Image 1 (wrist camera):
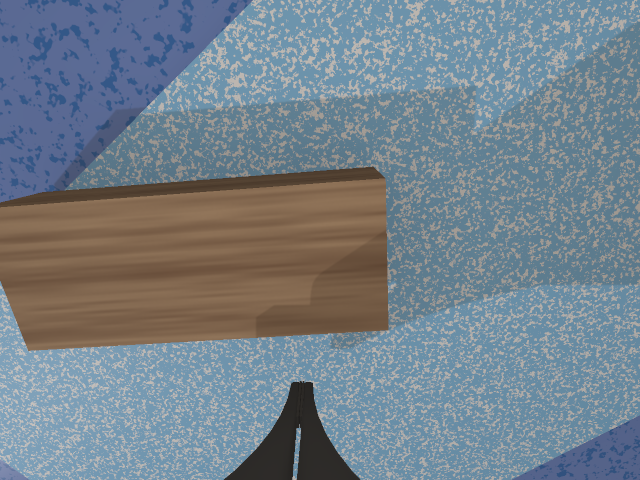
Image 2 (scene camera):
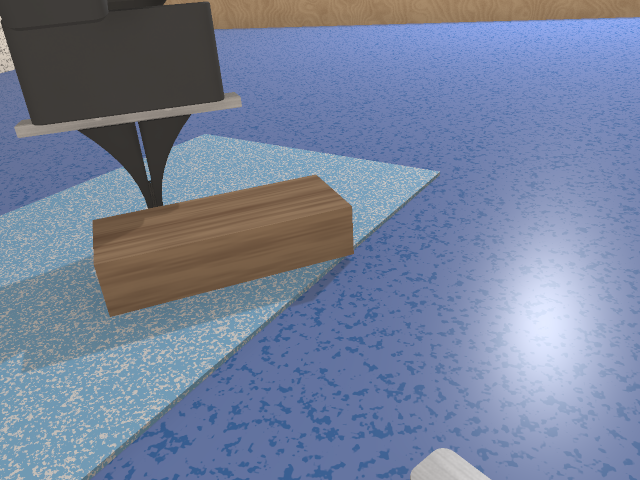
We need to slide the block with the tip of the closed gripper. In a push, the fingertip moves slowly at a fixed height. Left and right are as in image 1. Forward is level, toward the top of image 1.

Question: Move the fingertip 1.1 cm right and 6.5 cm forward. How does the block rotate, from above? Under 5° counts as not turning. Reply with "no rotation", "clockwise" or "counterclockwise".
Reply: counterclockwise

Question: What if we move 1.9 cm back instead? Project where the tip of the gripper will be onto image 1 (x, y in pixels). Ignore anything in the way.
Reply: [302, 426]

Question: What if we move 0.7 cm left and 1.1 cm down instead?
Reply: [287, 367]

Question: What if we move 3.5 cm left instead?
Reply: [212, 385]
